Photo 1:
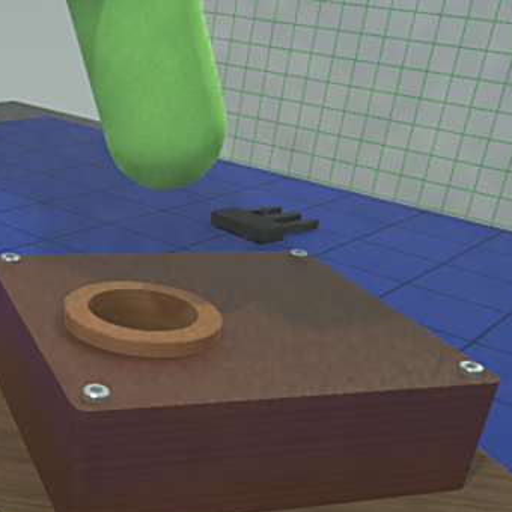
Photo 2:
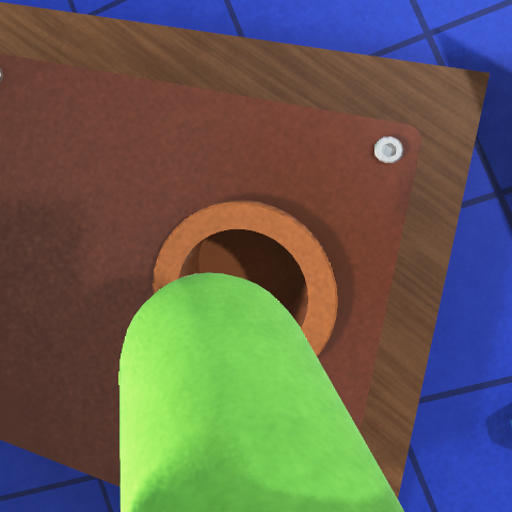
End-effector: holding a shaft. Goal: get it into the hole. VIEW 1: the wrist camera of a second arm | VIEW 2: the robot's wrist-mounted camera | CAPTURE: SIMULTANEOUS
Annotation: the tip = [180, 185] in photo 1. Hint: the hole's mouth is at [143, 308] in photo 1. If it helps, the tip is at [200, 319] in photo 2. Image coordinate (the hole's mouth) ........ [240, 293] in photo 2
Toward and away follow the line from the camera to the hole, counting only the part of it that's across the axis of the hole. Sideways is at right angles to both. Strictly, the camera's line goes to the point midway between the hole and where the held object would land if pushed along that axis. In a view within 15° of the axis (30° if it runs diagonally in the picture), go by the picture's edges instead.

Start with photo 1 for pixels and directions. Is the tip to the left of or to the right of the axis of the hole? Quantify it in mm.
Right, 4.7 mm

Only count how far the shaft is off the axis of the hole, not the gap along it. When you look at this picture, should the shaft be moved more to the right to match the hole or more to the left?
left

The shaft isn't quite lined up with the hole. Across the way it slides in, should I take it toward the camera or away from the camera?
away

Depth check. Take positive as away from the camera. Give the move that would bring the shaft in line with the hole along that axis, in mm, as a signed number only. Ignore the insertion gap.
+1.1

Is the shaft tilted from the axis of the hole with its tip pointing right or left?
Right

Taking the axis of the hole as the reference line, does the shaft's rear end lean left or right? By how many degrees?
Left, 22°

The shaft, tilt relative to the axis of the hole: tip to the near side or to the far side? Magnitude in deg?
Near side, 1°
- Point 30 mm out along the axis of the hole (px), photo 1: [159, 178]
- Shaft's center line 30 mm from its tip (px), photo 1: [142, 38]
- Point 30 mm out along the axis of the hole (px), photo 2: [221, 346]
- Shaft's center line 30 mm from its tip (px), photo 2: [243, 480]
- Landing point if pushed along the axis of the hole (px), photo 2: [224, 274]
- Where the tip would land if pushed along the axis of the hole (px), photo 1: [163, 313]

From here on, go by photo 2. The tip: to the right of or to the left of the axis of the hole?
Left
